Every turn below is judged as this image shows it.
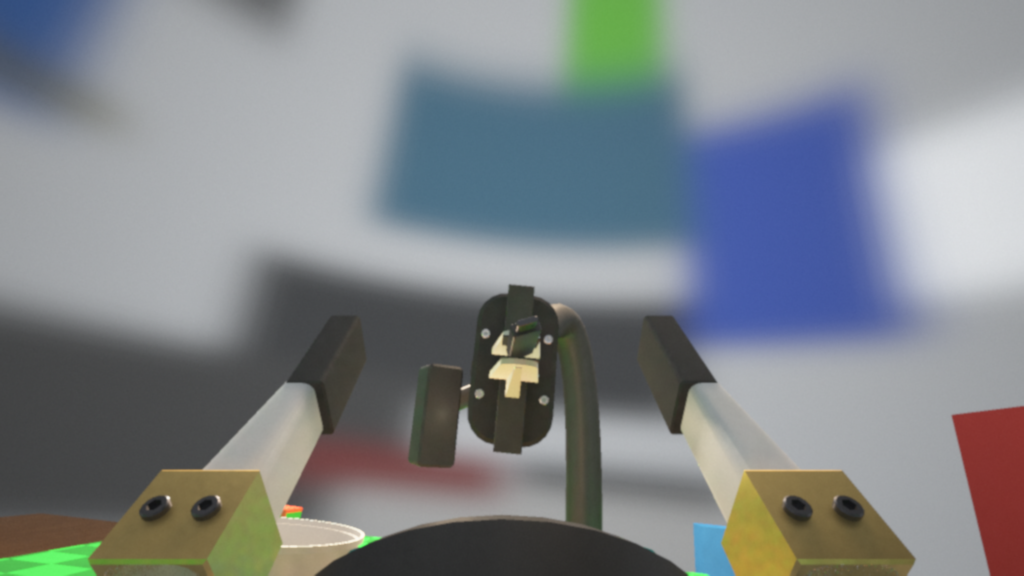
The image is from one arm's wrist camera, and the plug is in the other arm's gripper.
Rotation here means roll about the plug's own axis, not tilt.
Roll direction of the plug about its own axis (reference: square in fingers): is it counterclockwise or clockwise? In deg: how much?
Counterclockwise, 22 degrees
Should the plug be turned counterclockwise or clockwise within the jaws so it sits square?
Clockwise
